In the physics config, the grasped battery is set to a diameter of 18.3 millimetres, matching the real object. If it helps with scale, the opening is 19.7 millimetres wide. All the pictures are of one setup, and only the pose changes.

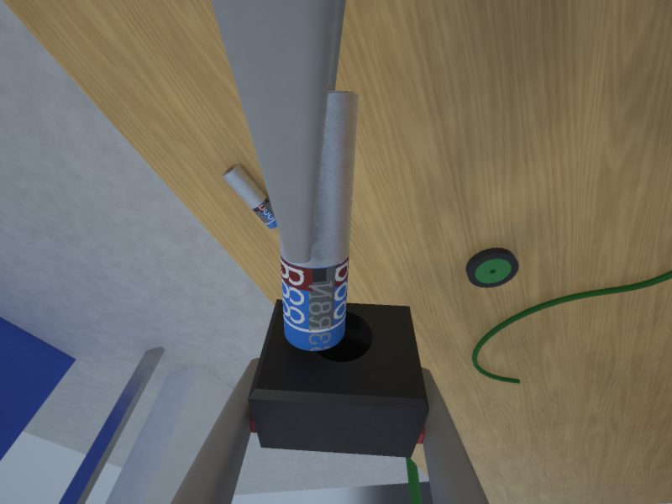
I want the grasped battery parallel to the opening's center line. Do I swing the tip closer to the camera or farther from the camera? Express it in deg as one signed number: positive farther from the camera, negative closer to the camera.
+9
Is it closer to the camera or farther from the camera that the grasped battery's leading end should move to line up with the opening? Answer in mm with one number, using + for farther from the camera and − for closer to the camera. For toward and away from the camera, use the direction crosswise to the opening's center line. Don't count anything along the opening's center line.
0
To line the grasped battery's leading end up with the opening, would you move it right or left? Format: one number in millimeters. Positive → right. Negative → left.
+8
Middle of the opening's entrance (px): (340, 334)
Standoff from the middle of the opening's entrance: 2 mm

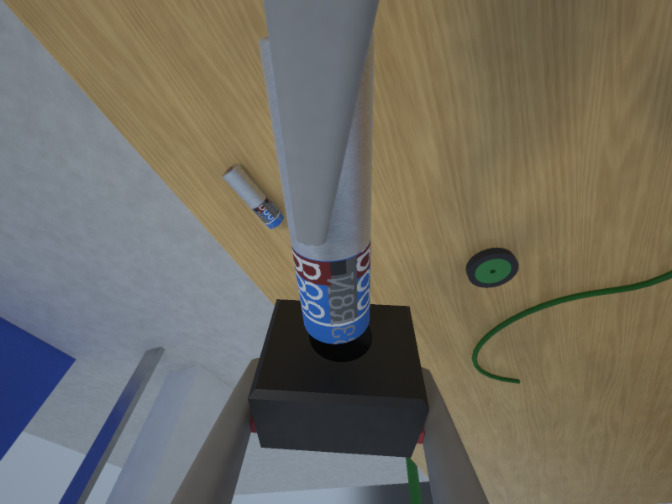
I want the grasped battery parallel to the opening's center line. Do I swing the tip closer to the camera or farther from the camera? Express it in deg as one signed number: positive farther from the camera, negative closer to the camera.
0
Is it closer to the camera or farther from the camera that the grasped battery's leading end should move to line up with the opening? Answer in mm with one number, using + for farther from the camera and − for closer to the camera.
+4
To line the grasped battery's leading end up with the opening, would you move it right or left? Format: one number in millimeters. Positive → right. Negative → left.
+1
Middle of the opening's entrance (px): (340, 334)
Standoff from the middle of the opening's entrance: 12 mm

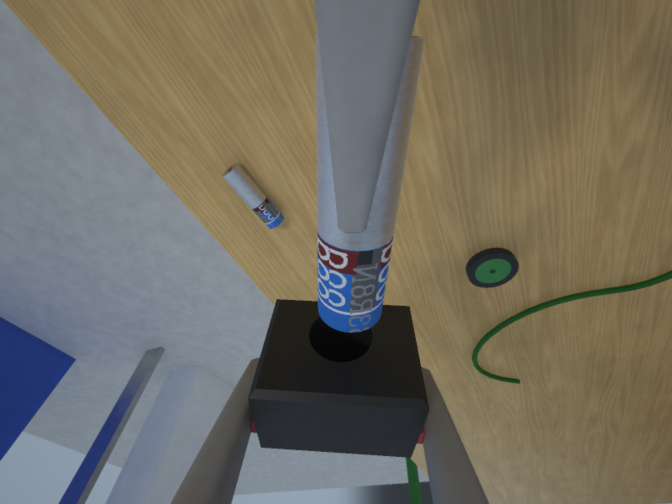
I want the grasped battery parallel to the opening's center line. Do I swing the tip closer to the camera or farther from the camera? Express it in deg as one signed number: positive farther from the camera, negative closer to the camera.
0
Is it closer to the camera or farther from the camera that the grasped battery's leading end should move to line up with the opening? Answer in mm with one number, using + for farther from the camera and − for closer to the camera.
0
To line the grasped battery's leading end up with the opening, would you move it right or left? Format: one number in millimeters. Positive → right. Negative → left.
-2
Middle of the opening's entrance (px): (340, 334)
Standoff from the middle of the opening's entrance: 12 mm
